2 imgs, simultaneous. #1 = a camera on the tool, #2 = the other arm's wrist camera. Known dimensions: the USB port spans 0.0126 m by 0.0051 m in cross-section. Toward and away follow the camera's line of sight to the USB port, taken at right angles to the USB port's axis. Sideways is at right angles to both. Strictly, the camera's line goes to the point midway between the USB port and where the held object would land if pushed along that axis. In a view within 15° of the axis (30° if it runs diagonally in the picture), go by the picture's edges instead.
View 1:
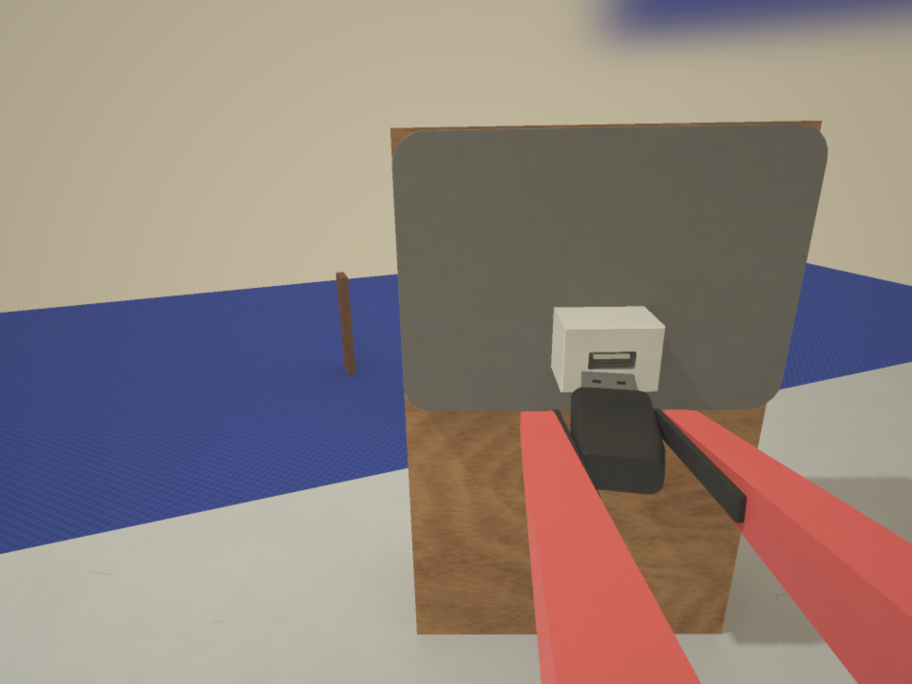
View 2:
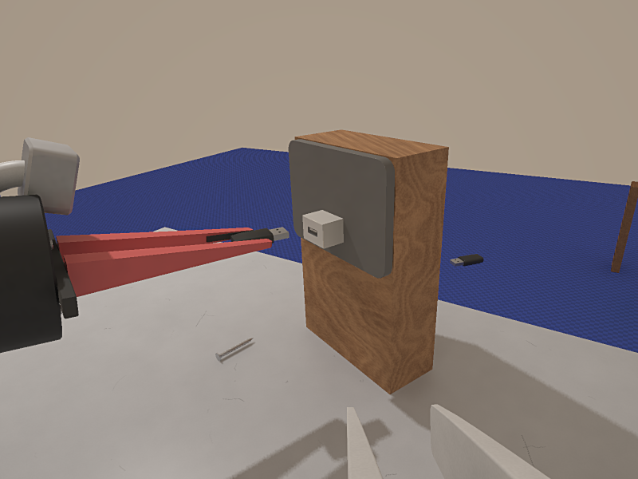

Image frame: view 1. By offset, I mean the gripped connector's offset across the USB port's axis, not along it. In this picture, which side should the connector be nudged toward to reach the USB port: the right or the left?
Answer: It should be nudged toward the right.
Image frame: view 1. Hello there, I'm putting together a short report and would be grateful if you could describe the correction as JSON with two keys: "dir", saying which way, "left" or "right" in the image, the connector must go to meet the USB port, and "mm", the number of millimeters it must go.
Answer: {"dir": "right", "mm": 3.7}
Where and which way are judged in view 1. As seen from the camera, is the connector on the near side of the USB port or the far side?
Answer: near
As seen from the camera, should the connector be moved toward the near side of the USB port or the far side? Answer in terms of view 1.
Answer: far
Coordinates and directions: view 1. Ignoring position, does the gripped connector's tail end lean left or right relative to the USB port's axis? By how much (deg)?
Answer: left, 8.7°
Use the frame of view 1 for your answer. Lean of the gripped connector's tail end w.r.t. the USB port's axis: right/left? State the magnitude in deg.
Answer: left, 8.7°
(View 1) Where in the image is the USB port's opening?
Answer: (612,360)
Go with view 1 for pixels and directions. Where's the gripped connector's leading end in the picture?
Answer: (606,381)
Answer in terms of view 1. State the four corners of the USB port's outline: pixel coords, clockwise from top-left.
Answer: (589,352), (636,351), (635,369), (587,369)
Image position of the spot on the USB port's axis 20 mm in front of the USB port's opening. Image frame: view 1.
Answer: (633,393)
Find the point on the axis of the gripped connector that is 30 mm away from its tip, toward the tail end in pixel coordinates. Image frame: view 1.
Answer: (615,447)
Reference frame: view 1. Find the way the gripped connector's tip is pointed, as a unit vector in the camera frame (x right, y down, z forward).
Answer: [0.19, -0.34, 0.92]
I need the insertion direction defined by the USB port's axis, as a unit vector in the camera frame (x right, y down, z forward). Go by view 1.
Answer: [0.01, -0.35, 0.94]
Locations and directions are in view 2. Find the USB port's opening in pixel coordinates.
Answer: (312,231)
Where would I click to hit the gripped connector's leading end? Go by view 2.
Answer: (286,232)
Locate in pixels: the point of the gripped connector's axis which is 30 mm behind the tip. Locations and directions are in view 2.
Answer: (245,240)
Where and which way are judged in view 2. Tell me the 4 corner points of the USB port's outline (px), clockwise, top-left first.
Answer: (307,226), (317,230), (317,237), (308,232)
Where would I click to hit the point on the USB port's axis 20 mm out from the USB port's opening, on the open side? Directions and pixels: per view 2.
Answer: (289,238)
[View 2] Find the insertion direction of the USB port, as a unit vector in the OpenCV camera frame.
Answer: [0.82, -0.25, 0.52]
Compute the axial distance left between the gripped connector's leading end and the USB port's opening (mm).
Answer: 18.8 mm
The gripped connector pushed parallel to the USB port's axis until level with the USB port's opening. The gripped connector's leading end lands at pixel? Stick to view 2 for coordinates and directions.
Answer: (307,226)
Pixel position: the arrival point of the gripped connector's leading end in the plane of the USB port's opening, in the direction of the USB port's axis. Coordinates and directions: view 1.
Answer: (589,351)
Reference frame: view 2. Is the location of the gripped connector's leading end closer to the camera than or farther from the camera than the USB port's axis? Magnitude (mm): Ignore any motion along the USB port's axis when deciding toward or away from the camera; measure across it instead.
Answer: farther, 4.4 mm
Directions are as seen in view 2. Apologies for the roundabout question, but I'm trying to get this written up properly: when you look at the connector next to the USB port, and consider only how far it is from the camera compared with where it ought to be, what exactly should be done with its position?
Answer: Move it closer to the camera
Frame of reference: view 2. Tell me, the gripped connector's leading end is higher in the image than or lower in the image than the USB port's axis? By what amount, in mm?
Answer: higher, 4.9 mm
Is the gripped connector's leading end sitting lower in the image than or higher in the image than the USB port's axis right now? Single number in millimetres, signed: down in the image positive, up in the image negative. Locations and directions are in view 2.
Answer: -4.9
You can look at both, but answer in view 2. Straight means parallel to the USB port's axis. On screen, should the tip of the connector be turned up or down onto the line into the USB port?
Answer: up
